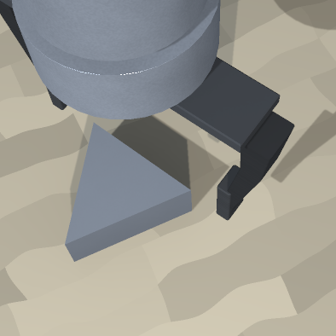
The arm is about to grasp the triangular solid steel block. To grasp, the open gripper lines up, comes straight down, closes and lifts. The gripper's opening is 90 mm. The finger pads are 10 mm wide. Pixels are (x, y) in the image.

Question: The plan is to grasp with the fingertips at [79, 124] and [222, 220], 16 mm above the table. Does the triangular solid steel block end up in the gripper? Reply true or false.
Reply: true
